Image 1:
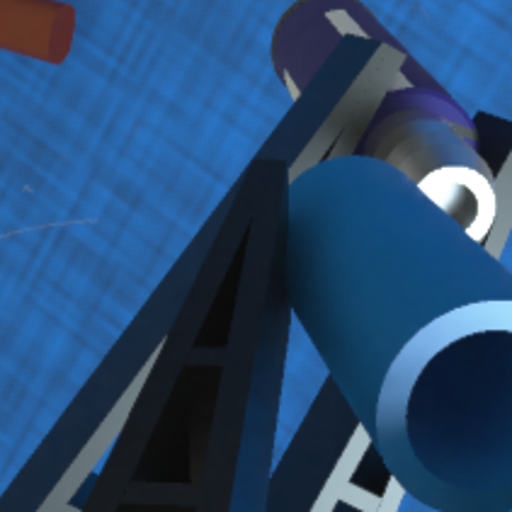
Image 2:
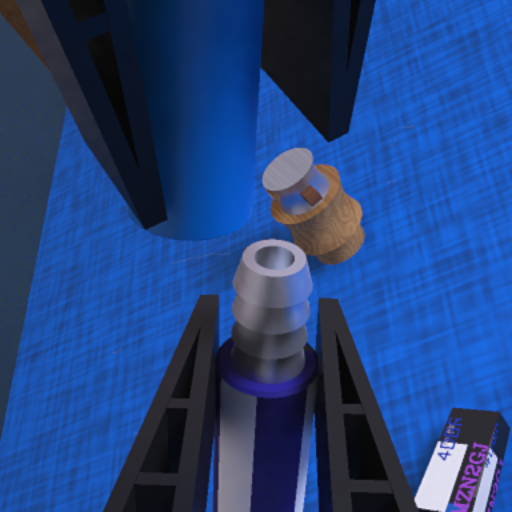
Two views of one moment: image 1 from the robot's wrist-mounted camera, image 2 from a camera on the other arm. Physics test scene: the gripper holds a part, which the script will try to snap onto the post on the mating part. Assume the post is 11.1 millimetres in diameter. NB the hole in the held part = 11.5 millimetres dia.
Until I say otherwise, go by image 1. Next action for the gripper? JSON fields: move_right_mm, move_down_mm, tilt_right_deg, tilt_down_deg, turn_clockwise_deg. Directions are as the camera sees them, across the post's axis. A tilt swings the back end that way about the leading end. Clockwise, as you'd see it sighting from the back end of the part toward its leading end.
{"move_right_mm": 12.2, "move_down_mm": 1.3, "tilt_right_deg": -2, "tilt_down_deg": 3, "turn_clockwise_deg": 0}

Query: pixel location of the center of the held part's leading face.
(348, 237)

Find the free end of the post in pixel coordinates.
(451, 209)

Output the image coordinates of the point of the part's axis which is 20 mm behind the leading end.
(403, 305)

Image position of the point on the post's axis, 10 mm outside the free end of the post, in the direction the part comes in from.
(477, 241)

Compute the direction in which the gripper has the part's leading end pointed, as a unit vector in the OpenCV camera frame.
[-0.23, -0.26, 0.94]

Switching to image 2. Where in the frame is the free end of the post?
(274, 257)

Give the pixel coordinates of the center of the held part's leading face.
(189, 209)

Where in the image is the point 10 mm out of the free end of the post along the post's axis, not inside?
(278, 194)

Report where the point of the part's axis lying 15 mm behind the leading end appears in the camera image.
(191, 94)

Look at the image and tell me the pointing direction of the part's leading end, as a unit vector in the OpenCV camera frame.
[-0.04, 0.81, 0.58]

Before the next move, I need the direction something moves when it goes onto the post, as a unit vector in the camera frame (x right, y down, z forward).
[-0.03, 0.77, 0.63]

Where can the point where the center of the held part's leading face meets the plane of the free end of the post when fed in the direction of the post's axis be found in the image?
(190, 277)

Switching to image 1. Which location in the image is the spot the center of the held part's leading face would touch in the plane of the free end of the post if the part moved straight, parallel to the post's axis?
(329, 203)
